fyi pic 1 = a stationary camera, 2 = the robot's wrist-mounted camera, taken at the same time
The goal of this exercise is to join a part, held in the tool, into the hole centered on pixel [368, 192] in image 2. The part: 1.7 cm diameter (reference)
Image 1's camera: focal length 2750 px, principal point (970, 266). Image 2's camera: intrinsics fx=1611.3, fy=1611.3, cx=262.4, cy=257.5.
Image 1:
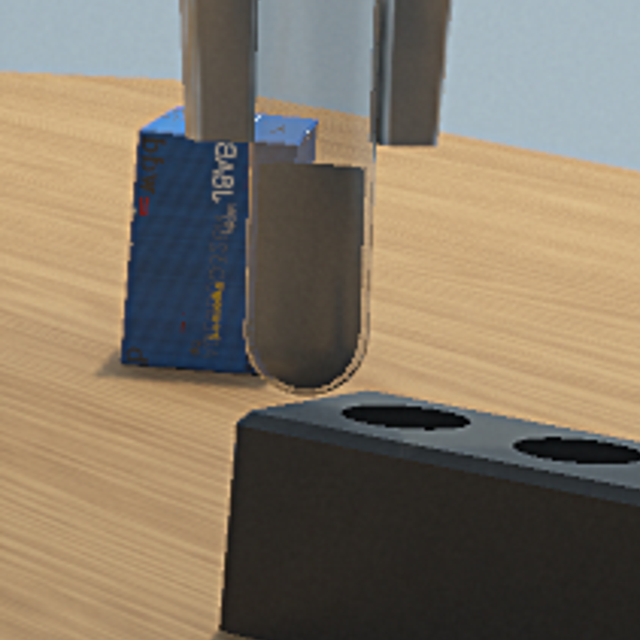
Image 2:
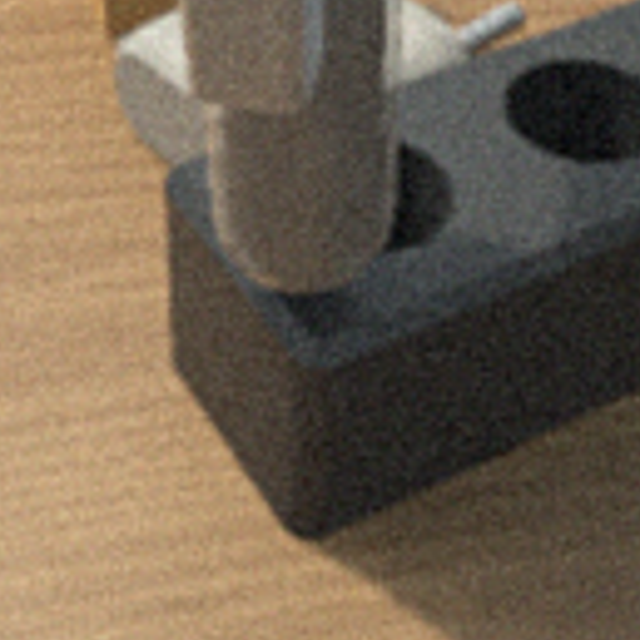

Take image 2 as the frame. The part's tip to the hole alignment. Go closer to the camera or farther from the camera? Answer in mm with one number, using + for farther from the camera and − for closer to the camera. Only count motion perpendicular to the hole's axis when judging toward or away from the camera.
13

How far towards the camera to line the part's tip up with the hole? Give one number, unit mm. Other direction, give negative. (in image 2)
-13

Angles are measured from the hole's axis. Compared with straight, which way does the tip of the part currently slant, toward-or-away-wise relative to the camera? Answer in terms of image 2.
Away from the camera
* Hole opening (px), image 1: (406, 417)
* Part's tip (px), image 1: (305, 394)
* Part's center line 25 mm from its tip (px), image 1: (311, 216)
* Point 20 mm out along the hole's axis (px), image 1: (418, 277)
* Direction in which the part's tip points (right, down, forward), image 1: [-0.06, 0.99, 0.10]
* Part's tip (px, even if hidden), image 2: (303, 262)
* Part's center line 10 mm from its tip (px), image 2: (303, 191)
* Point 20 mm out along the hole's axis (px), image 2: (381, 41)
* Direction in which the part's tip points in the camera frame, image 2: [0.03, 0.67, 0.74]
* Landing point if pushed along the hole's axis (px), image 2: (303, 276)
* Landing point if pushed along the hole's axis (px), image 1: (304, 408)
